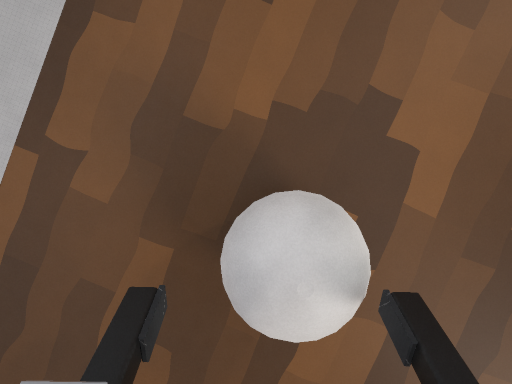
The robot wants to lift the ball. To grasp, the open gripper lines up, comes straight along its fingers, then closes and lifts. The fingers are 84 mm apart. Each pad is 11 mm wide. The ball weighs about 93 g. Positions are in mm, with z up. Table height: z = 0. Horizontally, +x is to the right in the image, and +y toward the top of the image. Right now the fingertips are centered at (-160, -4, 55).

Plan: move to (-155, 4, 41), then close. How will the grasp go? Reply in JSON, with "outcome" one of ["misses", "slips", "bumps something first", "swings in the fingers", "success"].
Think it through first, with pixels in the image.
Open fingertips: (187, 264) and (379, 268)
Their height above the table: 41 mm
Way in: clear.
The fingers overlap it by 26 mm from their tips.
Width at the pads: 64 mm
Once gripped, the pads press on it about 10° from head-on.
Weight: about 93 g
Center of mass: (293, 262)
The pads can hold that.
Answer: {"outcome": "success"}
